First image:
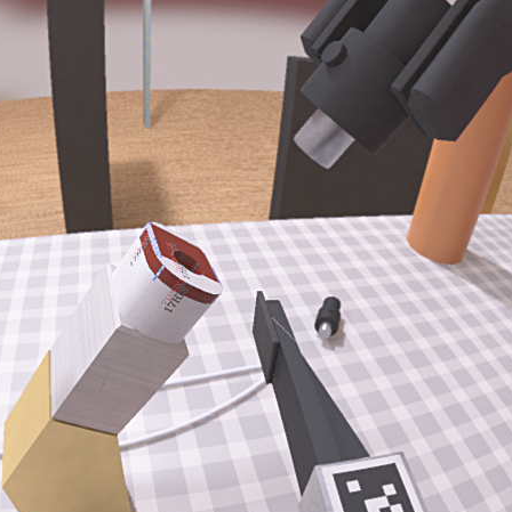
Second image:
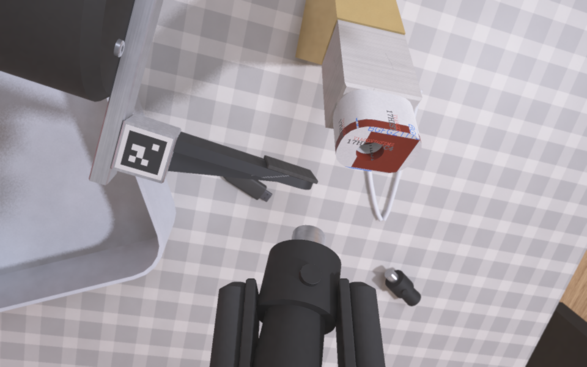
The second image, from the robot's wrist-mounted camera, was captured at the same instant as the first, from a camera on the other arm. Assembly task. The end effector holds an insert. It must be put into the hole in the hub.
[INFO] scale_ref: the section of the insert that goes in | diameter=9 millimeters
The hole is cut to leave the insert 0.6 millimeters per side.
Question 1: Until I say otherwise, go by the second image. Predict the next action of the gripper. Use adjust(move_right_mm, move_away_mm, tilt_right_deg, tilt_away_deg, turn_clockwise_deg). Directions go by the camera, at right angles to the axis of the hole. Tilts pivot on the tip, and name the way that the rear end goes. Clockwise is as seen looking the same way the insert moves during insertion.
adjust(20.8, 18.4, 8, 8, 0)
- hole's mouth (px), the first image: [188, 262]
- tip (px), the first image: [311, 153]
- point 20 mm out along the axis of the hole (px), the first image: [232, 205]
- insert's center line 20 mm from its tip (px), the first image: [377, 75]
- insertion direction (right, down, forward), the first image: [-0.57, 0.73, 0.37]
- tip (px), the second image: [309, 234]
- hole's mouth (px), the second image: [369, 151]
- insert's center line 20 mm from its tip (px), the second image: [297, 303]
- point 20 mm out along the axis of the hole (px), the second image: [376, 197]
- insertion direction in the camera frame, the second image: [0.00, -0.80, 0.60]
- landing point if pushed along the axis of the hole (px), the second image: [306, 121]
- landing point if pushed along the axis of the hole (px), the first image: [183, 311]
